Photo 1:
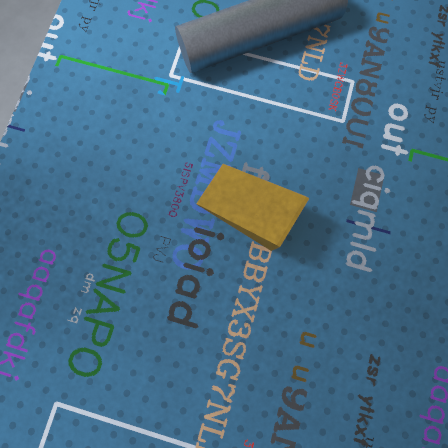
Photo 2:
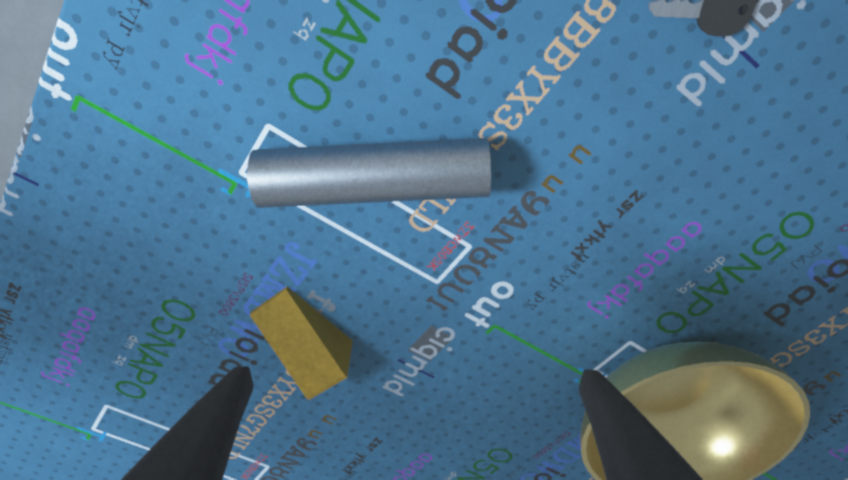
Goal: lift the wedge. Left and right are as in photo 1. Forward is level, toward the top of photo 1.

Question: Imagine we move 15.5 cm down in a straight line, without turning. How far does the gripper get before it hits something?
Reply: About 12.7 cm
